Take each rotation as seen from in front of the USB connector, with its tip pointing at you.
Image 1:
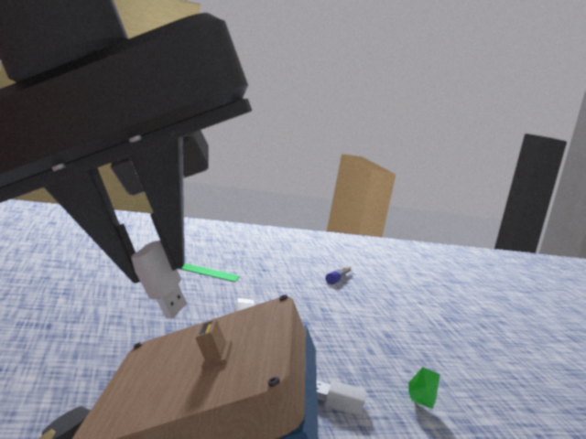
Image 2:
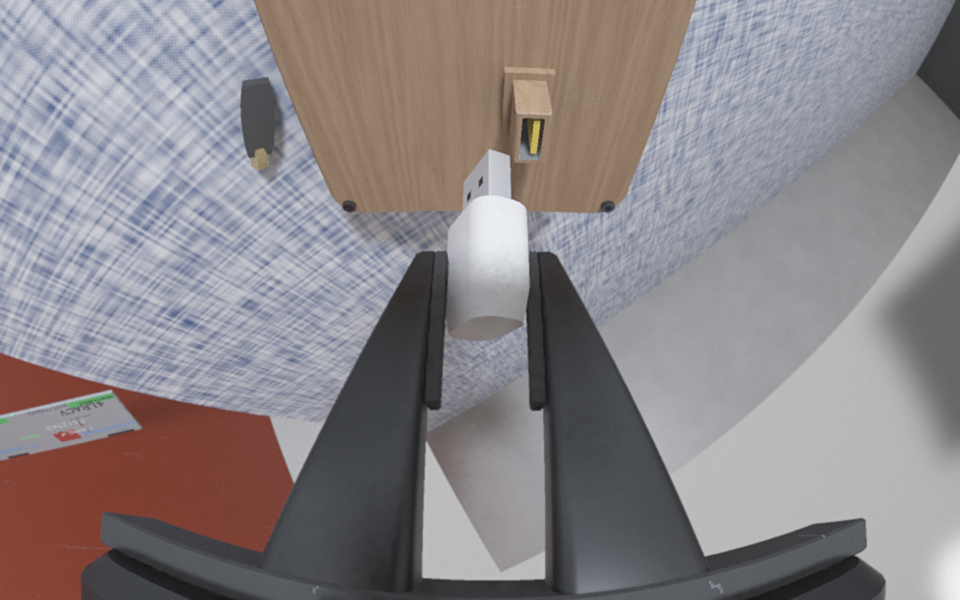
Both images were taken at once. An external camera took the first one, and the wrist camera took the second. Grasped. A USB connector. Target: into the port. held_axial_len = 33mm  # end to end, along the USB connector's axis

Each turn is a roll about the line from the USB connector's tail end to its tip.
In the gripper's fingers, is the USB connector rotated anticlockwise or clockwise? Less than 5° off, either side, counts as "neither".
Anticlockwise
